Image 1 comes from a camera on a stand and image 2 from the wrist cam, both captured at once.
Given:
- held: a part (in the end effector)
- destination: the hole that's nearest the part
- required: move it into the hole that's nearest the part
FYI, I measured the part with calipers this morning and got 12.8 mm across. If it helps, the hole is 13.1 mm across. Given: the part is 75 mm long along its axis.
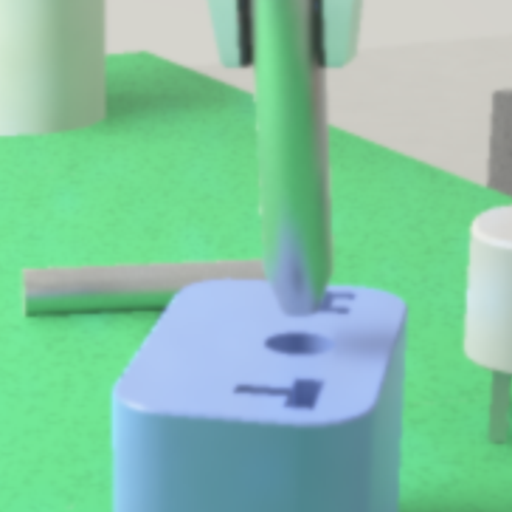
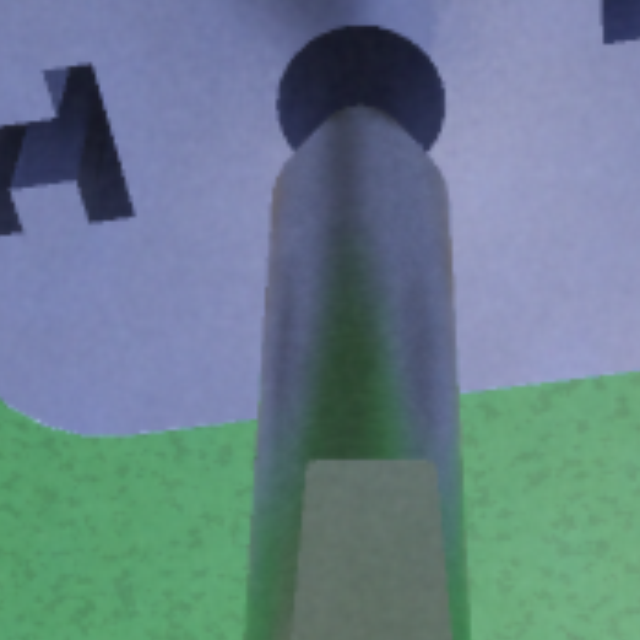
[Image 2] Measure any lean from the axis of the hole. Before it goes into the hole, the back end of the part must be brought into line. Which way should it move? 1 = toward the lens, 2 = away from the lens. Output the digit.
1

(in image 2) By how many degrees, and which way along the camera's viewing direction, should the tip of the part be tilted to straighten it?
4.2° away from the camera

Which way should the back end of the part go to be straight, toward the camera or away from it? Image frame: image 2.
Toward the camera, by 4.2°.
